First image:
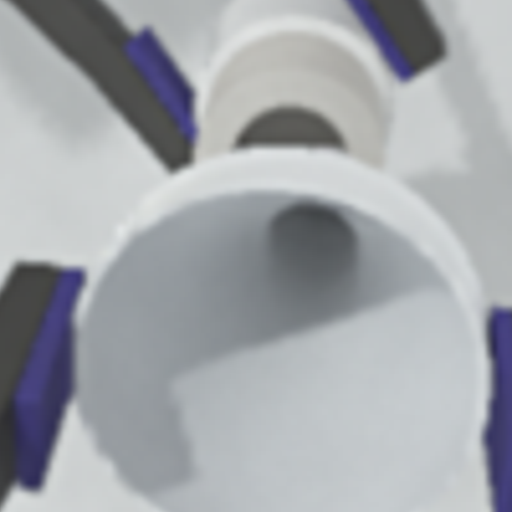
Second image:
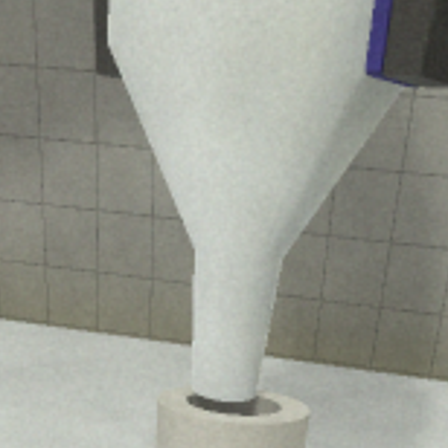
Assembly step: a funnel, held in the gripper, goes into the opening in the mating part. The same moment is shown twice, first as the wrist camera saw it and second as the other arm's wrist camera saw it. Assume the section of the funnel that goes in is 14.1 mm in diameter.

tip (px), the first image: (325, 188)
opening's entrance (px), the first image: (290, 162)
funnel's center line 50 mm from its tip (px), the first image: (285, 347)
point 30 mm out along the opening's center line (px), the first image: (280, 258)
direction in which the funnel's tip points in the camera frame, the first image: [0.10, -0.49, 0.87]
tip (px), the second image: (223, 390)
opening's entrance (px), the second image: (234, 403)
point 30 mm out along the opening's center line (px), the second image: (251, 207)
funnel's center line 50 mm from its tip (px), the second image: (260, 48)
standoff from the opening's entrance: 1 mm
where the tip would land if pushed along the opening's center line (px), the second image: (223, 394)
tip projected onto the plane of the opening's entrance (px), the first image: (325, 186)

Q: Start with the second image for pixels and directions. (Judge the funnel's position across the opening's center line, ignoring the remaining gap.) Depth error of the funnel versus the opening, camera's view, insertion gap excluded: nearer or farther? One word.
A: farther

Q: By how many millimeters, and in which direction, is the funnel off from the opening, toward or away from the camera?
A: 6 mm away from the camera

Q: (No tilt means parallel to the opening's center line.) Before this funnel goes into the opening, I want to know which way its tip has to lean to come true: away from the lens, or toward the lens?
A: Toward the lens

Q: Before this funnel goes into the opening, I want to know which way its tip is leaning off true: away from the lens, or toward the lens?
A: Away from the lens

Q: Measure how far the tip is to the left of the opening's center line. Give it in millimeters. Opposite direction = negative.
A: 2

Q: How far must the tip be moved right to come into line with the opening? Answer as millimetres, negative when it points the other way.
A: 2

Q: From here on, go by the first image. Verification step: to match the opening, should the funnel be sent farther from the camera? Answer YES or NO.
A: NO

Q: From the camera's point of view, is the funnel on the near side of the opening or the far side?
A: The far side.
